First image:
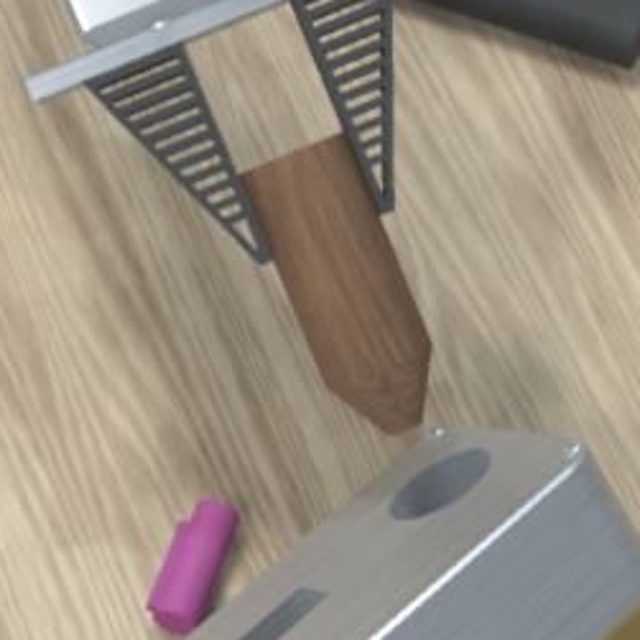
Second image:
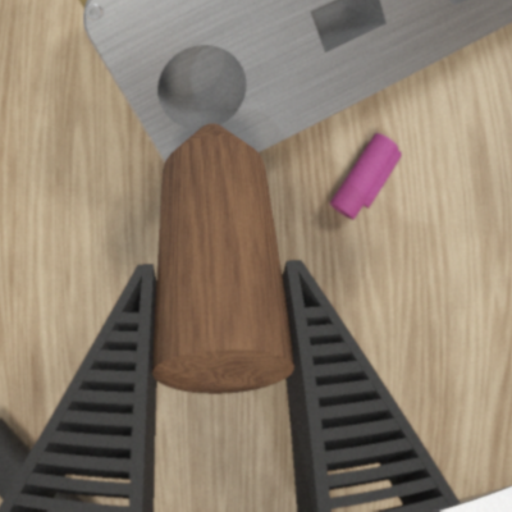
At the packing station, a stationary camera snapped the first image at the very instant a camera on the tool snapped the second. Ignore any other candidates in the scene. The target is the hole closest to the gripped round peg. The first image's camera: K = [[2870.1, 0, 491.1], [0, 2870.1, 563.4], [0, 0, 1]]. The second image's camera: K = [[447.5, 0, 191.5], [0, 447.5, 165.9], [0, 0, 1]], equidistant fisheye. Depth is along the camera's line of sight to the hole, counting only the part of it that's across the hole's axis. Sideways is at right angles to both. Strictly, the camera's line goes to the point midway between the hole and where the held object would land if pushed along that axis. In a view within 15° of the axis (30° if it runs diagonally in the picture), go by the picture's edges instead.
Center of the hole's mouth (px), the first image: (439, 484)
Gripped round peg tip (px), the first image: (405, 429)
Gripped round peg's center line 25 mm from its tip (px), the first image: (366, 334)
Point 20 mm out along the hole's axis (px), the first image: (398, 418)
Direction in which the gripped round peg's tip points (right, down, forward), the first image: [0.38, 0.91, 0.15]
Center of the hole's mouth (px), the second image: (202, 88)
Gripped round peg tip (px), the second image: (211, 134)
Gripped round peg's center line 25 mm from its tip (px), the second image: (215, 198)
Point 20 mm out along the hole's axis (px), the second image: (215, 113)
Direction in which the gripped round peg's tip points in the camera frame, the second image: [0.00, -0.70, 0.71]
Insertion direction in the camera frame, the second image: [-0.16, -0.50, 0.85]
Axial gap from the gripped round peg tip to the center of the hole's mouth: 13.1 mm
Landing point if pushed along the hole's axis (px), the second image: (203, 117)
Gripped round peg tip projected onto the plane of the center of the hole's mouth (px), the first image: (432, 472)
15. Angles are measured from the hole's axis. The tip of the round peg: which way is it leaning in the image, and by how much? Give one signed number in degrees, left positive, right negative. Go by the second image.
-14°
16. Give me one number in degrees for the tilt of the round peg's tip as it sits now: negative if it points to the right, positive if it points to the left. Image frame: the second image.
-14°
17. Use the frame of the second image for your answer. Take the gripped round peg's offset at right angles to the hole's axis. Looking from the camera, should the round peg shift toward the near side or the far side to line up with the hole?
Near side
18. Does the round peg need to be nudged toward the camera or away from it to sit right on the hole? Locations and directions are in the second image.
Toward it
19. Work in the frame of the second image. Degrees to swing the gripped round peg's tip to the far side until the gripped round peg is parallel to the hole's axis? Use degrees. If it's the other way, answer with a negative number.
10
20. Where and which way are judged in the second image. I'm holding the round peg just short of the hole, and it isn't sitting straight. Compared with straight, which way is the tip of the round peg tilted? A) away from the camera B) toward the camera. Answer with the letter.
B
